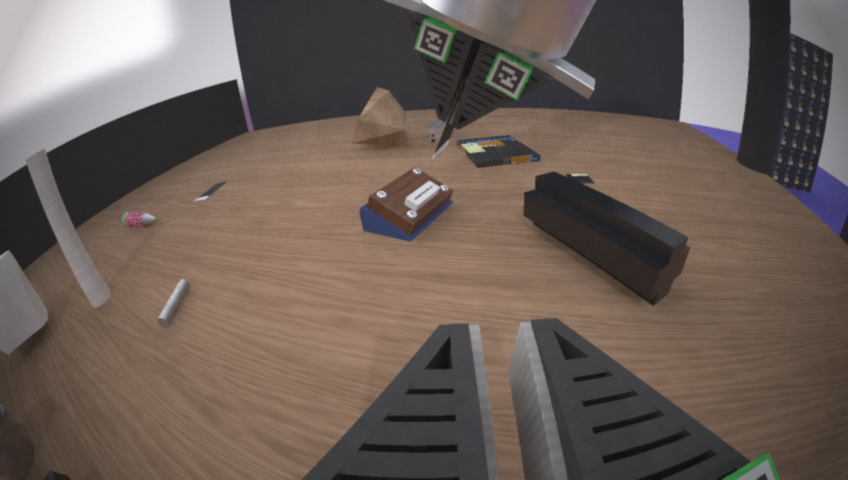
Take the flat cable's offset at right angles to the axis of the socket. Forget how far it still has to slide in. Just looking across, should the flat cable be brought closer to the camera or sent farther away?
closer

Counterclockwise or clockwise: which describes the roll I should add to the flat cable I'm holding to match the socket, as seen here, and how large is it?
Clockwise, 6°.

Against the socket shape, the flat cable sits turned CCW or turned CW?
CCW

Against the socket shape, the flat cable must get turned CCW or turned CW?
CW

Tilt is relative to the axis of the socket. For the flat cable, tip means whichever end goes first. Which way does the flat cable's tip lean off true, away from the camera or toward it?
Away
